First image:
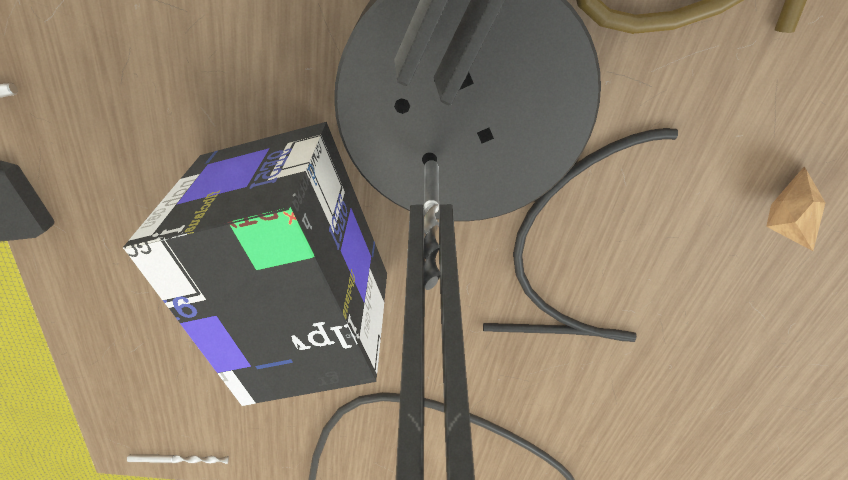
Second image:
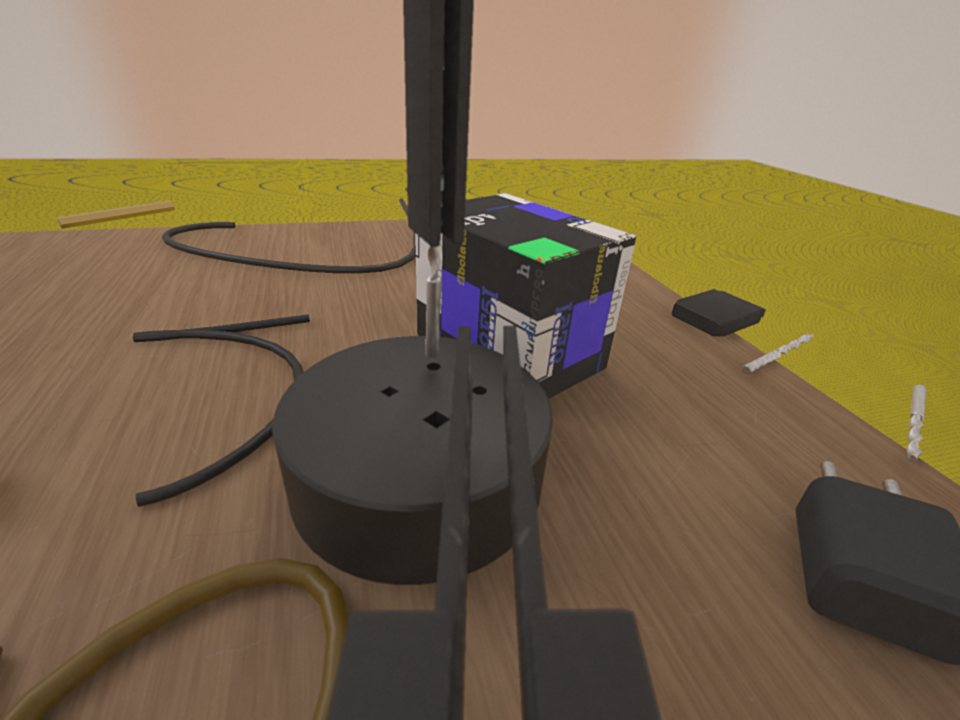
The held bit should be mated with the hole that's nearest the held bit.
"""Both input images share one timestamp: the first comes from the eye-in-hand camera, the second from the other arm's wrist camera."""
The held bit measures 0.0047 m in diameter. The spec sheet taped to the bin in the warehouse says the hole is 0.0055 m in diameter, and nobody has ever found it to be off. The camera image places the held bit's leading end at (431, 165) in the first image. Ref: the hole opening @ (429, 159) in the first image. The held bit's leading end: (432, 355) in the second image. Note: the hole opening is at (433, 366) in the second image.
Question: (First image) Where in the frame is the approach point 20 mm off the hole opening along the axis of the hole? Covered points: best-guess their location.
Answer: (429, 186)
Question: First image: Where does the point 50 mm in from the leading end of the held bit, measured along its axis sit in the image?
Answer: (431, 243)
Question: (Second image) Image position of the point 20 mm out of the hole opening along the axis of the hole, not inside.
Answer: (433, 318)
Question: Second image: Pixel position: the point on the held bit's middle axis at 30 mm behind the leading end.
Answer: (434, 279)
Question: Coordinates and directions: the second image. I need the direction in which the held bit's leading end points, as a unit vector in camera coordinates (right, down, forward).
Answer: [-0.08, 0.83, 0.56]
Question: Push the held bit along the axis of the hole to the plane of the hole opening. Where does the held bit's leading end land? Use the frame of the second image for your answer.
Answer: (432, 366)
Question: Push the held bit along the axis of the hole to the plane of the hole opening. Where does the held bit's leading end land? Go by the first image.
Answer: (431, 159)
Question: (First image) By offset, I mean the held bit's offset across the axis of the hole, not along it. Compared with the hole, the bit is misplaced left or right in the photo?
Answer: Right
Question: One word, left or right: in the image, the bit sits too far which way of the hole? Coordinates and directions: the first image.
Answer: right
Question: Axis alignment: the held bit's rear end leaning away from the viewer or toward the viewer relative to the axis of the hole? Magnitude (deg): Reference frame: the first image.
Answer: Toward, 2 degrees
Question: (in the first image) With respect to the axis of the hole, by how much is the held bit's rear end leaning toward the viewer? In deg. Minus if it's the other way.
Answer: +2
